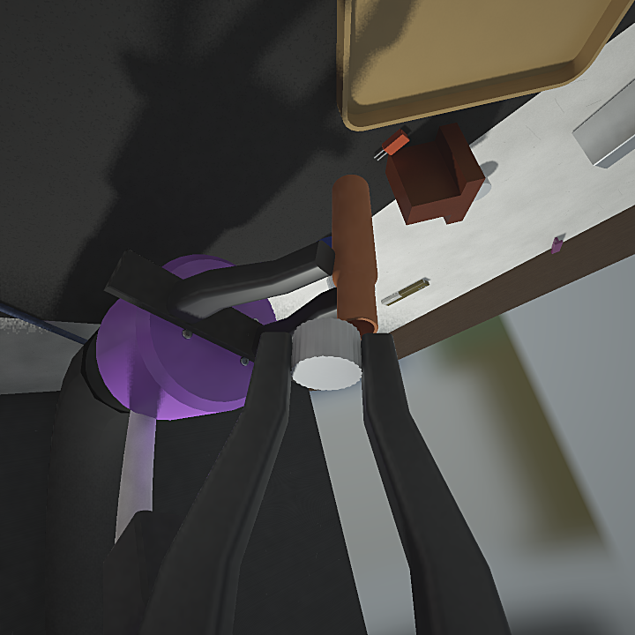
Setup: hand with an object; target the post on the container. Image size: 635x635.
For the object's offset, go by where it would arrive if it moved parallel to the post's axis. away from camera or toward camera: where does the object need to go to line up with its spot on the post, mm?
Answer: away from camera, 5.5 mm
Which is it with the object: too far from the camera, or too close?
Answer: Too close to the camera, 5.5 mm.
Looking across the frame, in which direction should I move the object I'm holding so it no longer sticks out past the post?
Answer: To the right.
